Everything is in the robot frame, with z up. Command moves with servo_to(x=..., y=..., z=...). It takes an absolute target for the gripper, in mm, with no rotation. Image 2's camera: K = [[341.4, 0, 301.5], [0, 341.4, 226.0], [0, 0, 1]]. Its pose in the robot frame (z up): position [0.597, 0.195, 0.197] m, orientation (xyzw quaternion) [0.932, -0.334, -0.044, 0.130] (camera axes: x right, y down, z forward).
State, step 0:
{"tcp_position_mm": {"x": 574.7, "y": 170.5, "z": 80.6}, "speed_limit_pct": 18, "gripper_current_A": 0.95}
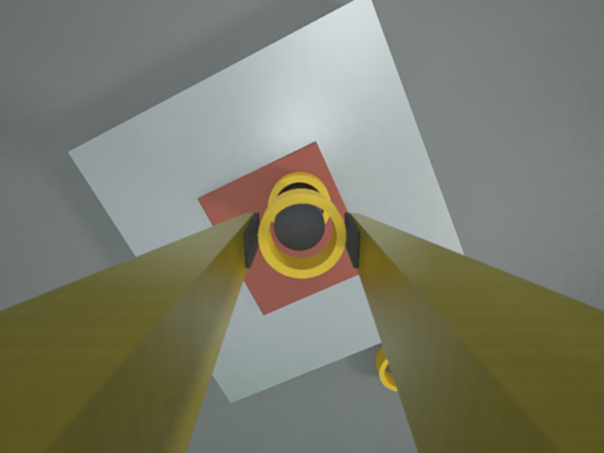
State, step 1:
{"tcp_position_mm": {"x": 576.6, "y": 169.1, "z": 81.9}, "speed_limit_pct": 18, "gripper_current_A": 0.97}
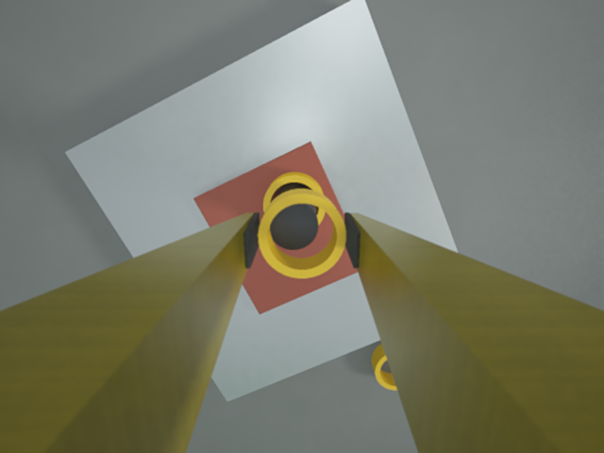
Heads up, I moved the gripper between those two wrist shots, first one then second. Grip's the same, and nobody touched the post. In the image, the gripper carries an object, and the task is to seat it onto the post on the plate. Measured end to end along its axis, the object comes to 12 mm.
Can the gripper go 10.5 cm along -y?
servo_to(x=576.6, y=64.1, z=81.9)
